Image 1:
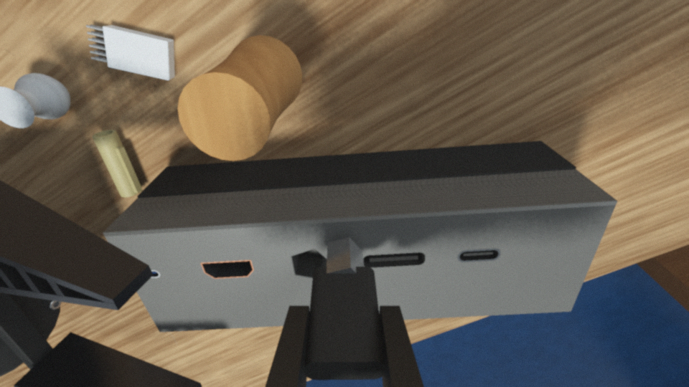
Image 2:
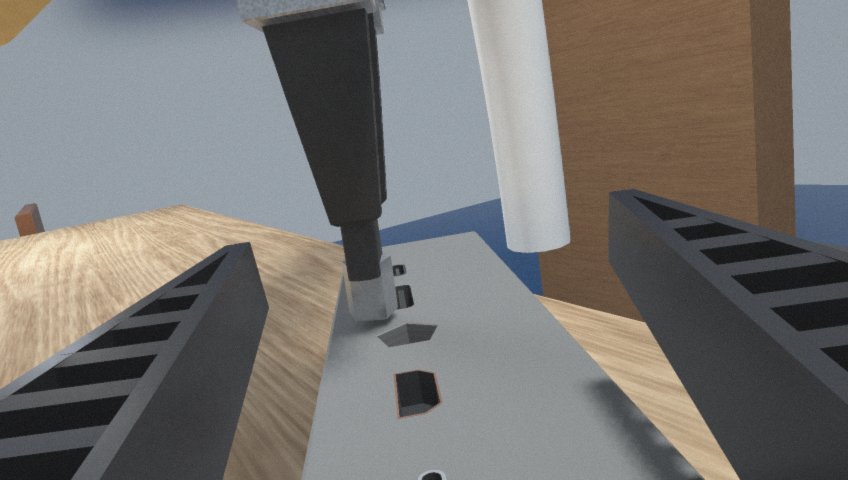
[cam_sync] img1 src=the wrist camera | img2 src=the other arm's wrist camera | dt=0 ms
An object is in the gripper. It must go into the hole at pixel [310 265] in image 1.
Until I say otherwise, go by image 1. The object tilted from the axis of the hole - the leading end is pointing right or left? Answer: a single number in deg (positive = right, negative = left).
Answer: -1
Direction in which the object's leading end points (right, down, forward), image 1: [-0.01, -0.55, 0.84]
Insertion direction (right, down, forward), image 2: [0.15, 0.97, 0.21]
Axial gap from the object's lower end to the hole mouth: 2.3 mm
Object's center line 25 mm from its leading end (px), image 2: (360, 228)

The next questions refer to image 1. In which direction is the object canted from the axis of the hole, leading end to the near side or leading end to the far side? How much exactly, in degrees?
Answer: Near side, 2°

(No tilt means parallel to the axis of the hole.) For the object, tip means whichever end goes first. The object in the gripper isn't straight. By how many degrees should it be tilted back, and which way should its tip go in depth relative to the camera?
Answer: 2°, tip away from the camera
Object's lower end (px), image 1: (343, 250)
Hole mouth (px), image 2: (407, 333)
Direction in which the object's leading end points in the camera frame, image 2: [0.13, 0.97, 0.20]
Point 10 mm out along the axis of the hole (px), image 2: (401, 297)
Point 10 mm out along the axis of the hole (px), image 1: (308, 283)

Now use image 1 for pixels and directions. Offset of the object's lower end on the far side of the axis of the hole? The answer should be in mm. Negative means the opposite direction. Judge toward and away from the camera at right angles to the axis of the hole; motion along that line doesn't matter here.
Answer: -10.7

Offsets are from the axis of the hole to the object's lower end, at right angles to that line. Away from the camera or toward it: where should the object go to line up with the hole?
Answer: Away from it
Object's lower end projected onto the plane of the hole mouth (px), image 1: (343, 246)

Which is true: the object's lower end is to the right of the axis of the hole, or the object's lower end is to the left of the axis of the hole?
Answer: Right
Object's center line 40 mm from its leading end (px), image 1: (344, 346)
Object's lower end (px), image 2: (373, 314)
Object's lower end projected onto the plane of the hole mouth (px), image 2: (374, 321)
